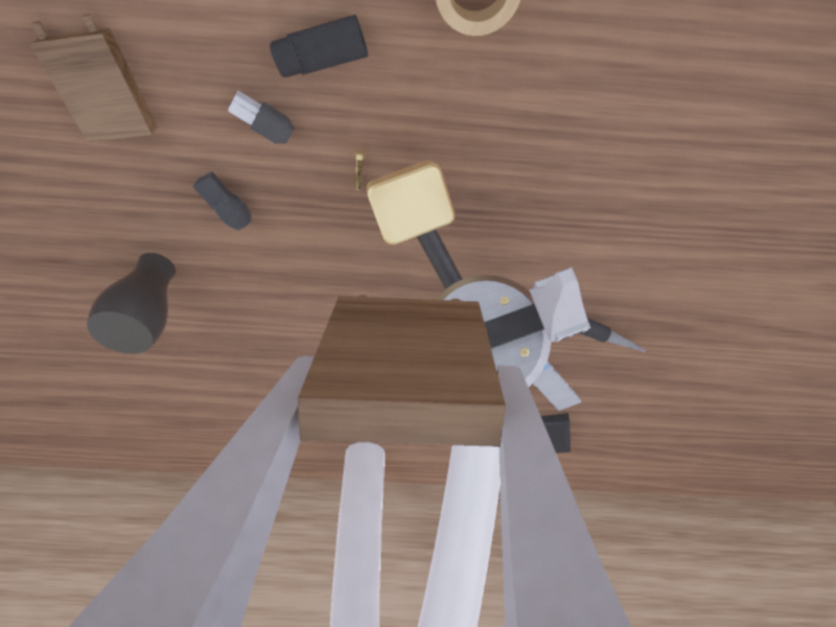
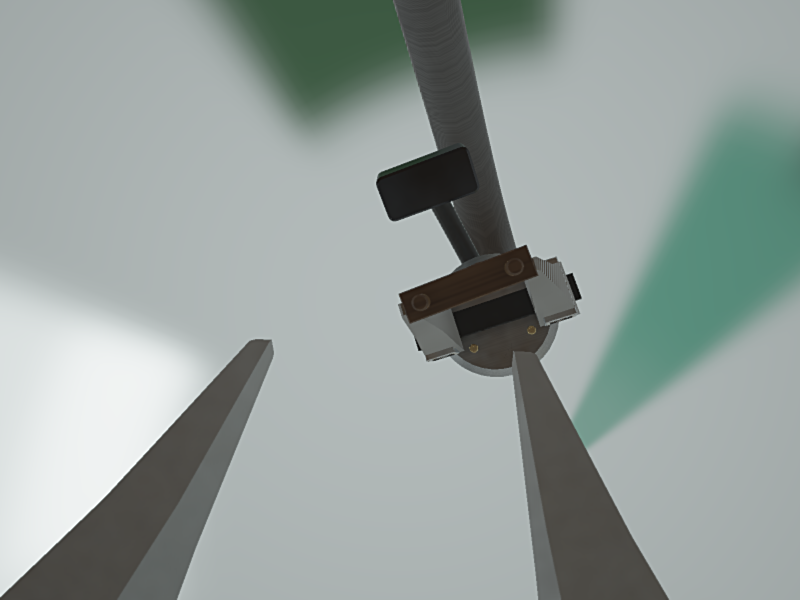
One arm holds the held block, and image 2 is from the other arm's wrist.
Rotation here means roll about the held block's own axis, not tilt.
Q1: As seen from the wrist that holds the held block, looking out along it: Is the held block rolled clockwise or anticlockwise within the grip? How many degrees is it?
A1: 2° clockwise
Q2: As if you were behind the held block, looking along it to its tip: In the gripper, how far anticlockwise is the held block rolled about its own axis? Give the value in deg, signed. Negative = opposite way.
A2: -2
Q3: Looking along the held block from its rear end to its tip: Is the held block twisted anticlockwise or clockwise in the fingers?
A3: clockwise
